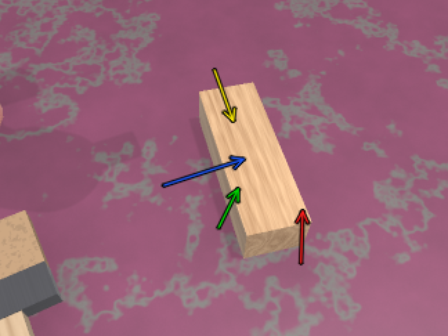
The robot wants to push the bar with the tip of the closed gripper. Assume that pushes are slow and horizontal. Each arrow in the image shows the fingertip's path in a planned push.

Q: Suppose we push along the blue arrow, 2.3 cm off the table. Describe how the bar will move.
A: It slides along with almost no turn.
